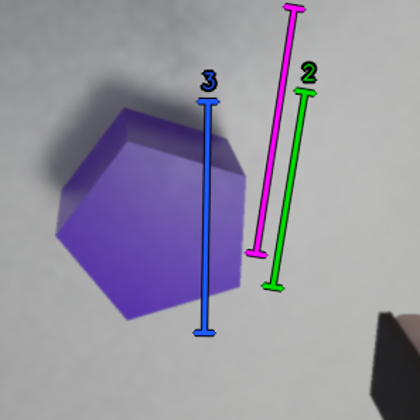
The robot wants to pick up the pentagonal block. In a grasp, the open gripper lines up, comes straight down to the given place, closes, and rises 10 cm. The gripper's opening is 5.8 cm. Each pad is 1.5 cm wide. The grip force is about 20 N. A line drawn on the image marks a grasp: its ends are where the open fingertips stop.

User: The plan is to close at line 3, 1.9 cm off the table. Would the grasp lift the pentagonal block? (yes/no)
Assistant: yes
